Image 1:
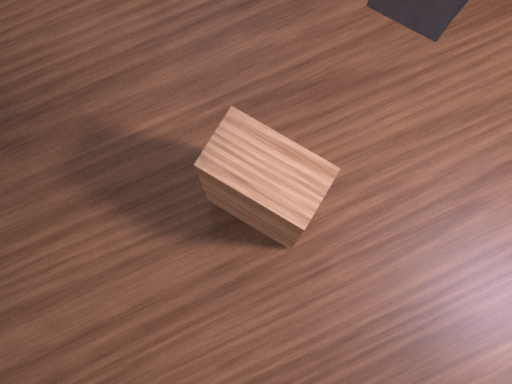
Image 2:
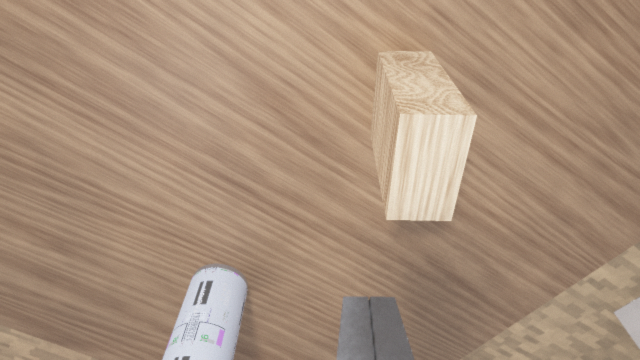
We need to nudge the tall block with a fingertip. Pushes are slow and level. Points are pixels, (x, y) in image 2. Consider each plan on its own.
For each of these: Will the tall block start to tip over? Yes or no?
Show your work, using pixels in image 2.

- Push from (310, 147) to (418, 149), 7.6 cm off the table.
Center of mass: (410, 127)
The push is 7.6 cm up, and the edge of the base is 1.7 cm past the center of mass.
Tipping takes table friction over about 0.2, and most tables have more.
Answer: Yes

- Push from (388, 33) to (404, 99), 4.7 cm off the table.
Center of mass: (410, 127)
The push is 4.7 cm up, and the edge of the base is 3.5 cm past the center of mass.
Tipping takes table friction over about 0.7, and most tables have less.
Answer: No
